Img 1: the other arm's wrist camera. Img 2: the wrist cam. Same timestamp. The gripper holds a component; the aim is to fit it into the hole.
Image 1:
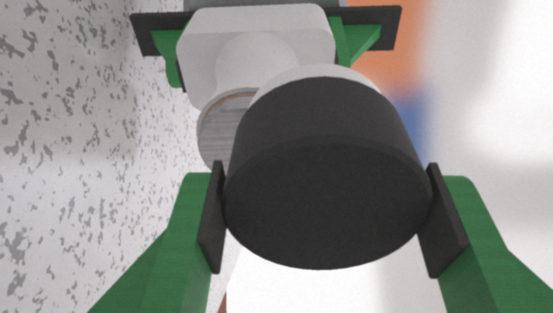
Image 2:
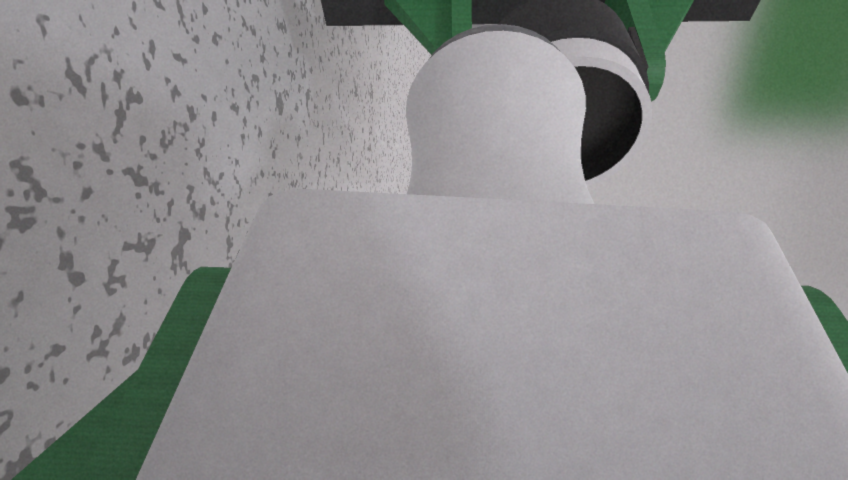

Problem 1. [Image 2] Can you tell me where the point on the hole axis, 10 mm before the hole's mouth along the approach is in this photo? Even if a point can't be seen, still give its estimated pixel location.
(574, 162)
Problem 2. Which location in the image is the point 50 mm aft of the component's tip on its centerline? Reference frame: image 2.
(496, 319)
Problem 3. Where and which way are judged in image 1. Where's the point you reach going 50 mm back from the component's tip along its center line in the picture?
(258, 69)
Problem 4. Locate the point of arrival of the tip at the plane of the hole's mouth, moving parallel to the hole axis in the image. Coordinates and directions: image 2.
(492, 86)
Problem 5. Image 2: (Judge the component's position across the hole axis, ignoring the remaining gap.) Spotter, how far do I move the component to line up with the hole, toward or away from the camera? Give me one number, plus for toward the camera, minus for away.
-15 mm
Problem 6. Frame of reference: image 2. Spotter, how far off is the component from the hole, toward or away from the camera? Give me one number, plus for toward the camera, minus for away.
+15 mm
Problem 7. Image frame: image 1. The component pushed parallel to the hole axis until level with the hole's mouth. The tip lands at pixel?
(249, 162)
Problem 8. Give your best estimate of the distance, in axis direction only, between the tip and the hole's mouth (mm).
4 mm
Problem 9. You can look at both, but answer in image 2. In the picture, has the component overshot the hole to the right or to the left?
It has overshot to the left.
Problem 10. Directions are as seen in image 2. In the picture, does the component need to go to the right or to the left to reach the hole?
It needs to go to the right.
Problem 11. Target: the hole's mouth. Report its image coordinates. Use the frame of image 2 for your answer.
(567, 132)
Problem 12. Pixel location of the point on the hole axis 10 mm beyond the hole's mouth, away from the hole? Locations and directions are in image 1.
(313, 107)
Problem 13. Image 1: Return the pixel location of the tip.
(251, 151)
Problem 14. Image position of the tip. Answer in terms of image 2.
(493, 98)
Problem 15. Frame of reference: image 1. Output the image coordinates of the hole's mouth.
(315, 130)
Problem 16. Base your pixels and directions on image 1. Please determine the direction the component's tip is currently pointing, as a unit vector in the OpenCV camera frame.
[0.01, 0.67, -0.75]
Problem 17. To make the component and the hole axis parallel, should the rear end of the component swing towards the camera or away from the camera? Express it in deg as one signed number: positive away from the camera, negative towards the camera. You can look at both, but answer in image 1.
0
